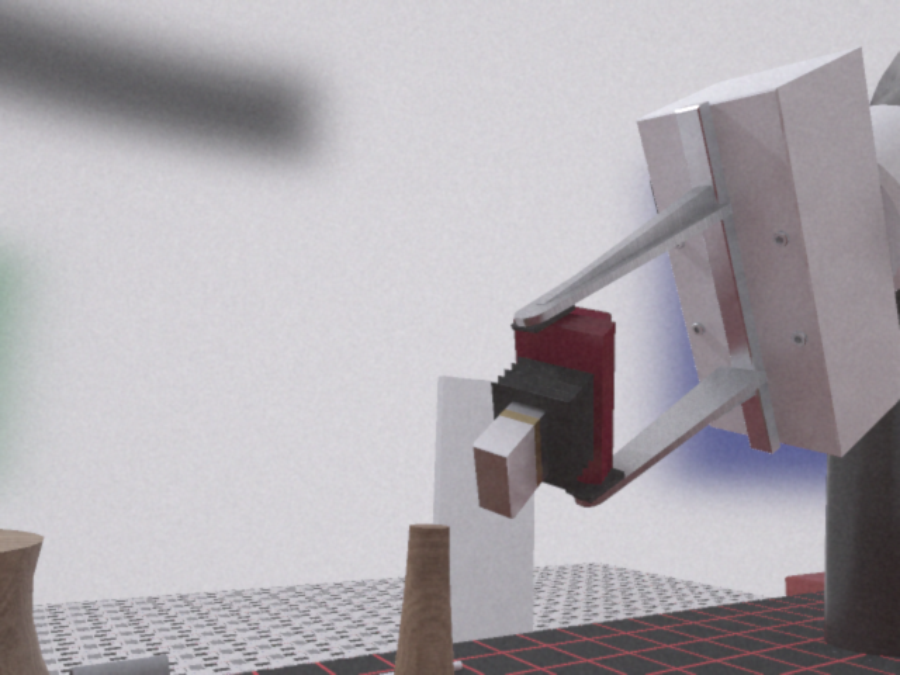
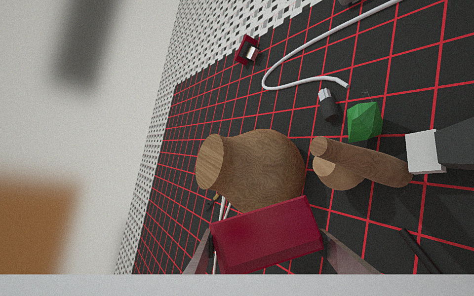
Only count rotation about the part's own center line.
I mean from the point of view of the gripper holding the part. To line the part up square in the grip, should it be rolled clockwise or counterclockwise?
clockwise

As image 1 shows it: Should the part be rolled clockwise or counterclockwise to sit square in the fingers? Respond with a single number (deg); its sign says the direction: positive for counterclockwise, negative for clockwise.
16

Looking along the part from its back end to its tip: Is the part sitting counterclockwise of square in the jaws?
yes
